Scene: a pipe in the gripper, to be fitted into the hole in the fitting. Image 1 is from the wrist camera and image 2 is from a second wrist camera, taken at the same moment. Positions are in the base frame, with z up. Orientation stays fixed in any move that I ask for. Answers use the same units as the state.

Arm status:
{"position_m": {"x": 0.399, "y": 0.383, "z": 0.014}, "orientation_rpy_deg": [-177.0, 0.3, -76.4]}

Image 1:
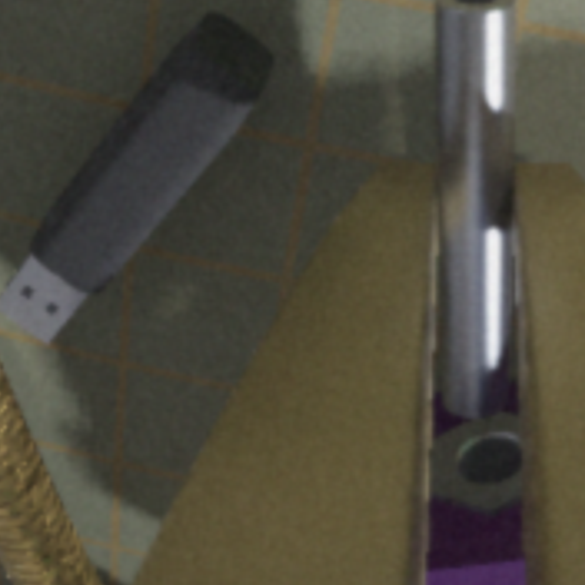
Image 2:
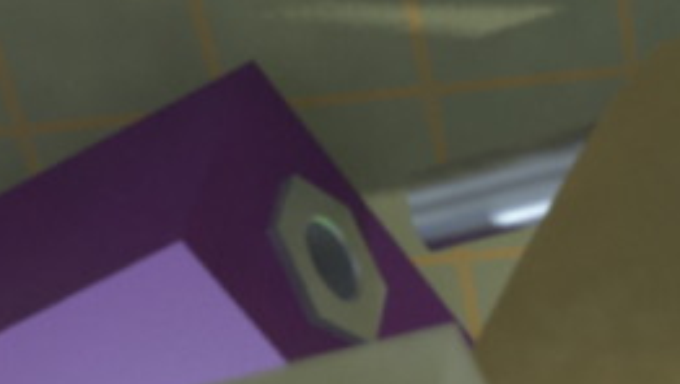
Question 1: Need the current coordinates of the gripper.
{"x": 0.399, "y": 0.383, "z": 0.014}
